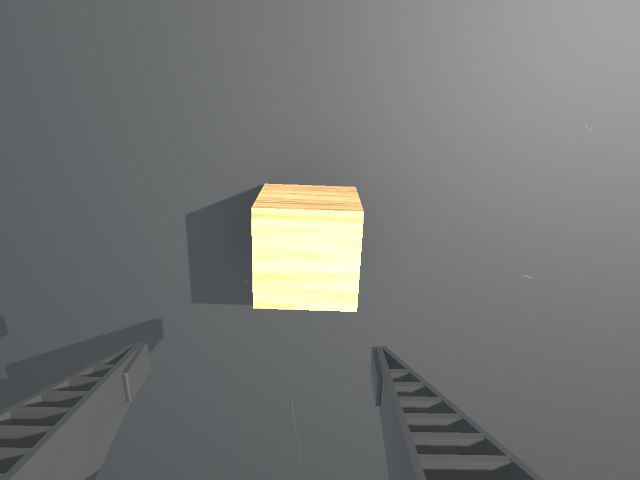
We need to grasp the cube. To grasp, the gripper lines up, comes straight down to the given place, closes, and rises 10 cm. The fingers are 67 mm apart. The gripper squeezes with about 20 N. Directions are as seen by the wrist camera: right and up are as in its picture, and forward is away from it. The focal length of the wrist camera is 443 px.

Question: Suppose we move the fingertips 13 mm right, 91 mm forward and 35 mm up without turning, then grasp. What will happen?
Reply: It's held firmly, and lifts cleanly.

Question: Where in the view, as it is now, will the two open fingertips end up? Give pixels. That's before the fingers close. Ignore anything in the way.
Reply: (244, 240) and (376, 242)

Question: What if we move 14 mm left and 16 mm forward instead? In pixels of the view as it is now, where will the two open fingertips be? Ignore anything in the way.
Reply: (127, 343) and (325, 346)

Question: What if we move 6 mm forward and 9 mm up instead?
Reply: (155, 323) and (367, 327)

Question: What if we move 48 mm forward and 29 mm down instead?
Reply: (194, 396) and (357, 398)

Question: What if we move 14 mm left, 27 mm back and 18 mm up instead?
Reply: (45, 311) and (323, 316)
